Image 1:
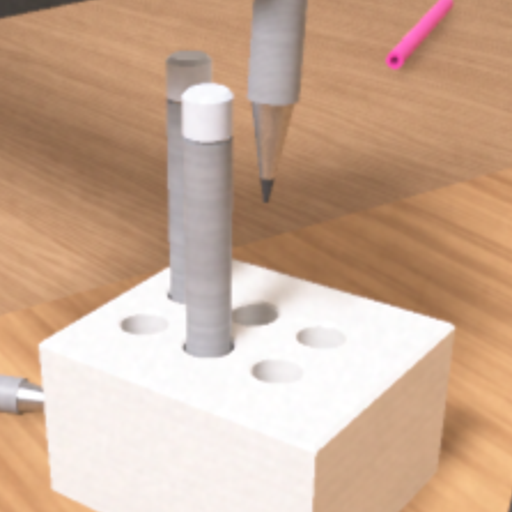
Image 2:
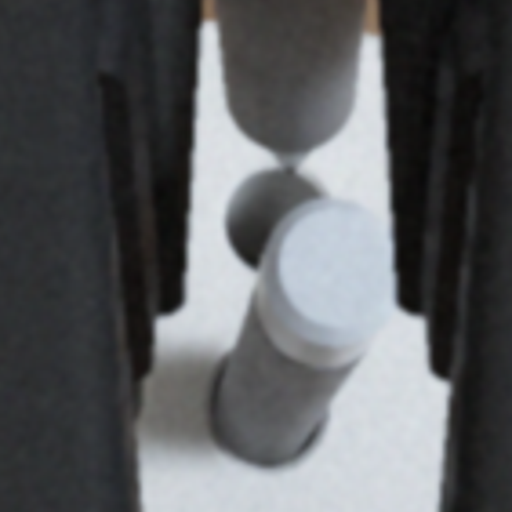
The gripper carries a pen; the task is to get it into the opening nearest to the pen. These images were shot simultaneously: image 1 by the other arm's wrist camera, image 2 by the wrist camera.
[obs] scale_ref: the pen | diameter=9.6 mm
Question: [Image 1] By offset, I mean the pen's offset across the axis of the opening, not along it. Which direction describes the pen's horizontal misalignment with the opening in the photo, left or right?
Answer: Left
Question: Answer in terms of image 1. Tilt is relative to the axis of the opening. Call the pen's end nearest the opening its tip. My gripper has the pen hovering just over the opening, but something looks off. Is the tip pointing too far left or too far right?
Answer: Too far left.
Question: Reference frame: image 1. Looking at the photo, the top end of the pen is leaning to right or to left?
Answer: right
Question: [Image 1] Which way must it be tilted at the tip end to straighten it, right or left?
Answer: right
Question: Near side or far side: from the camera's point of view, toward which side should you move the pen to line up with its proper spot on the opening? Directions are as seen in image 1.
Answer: Near side
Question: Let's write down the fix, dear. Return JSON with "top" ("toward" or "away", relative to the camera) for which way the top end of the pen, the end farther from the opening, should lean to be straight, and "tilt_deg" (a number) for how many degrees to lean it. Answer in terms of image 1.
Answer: {"top": "toward", "tilt_deg": 5}
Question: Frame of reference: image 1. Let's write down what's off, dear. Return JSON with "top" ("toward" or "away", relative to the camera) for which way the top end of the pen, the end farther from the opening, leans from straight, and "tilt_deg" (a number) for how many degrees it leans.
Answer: {"top": "away", "tilt_deg": 5}
